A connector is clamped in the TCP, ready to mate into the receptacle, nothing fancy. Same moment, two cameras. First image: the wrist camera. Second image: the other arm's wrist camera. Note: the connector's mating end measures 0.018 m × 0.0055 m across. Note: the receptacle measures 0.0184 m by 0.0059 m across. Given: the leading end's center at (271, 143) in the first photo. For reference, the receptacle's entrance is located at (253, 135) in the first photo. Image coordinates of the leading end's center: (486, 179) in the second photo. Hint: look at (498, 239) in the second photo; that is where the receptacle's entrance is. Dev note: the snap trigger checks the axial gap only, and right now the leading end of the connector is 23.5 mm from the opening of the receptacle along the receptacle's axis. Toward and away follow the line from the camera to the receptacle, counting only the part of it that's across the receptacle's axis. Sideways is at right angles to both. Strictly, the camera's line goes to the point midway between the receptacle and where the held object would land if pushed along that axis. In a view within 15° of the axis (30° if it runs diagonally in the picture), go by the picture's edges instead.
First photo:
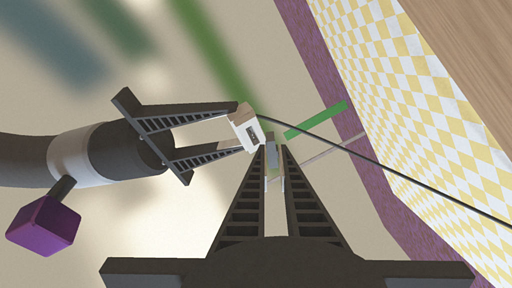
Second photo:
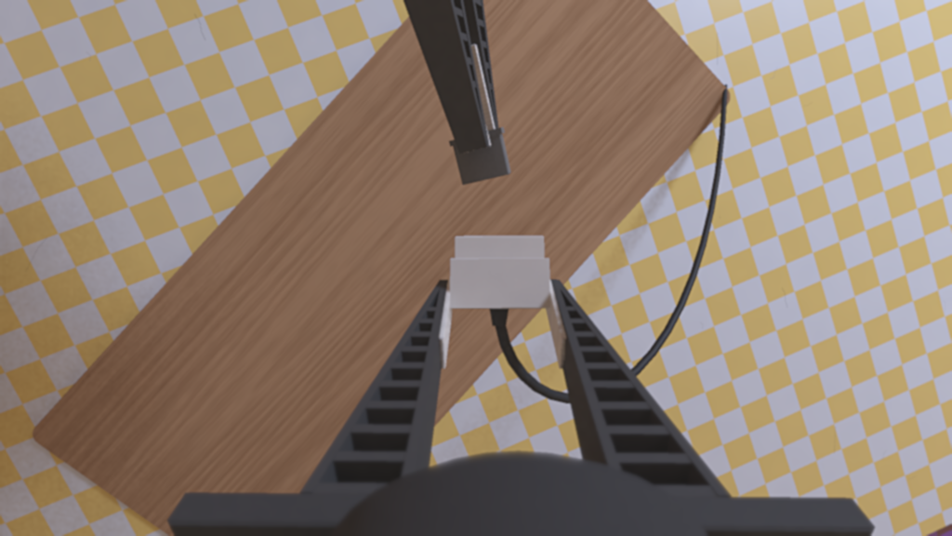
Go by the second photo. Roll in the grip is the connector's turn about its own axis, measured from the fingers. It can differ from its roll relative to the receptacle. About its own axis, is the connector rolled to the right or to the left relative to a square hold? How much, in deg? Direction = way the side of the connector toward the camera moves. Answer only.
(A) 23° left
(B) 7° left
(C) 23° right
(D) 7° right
D
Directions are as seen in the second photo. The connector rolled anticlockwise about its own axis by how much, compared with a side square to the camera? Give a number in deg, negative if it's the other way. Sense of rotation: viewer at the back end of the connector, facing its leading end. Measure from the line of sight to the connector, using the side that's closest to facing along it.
-12
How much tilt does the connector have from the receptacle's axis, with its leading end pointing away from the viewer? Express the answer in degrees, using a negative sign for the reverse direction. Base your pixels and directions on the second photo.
20
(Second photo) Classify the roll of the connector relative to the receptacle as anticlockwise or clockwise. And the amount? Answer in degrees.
Clockwise, 14°
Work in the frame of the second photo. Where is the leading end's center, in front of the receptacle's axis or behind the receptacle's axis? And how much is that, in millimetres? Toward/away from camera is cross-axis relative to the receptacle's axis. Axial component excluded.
Behind, 6.6 mm
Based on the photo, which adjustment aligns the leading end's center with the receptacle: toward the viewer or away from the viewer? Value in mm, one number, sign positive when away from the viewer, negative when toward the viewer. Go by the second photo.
-6.6
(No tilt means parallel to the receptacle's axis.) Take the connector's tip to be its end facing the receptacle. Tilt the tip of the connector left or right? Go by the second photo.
Left
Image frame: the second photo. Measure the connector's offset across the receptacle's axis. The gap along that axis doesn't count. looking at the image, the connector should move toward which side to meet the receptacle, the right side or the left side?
the right side
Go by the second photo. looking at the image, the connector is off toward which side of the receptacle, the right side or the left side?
the left side
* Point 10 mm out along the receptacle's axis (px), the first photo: (257, 142)
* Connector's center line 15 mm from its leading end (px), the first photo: (271, 154)
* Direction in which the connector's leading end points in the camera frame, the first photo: [0.03, -0.46, 0.89]
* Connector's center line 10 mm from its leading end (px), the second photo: (480, 152)
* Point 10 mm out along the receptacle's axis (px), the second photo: (498, 211)
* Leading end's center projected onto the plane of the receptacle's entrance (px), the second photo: (486, 242)
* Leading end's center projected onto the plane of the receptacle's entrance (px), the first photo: (258, 127)
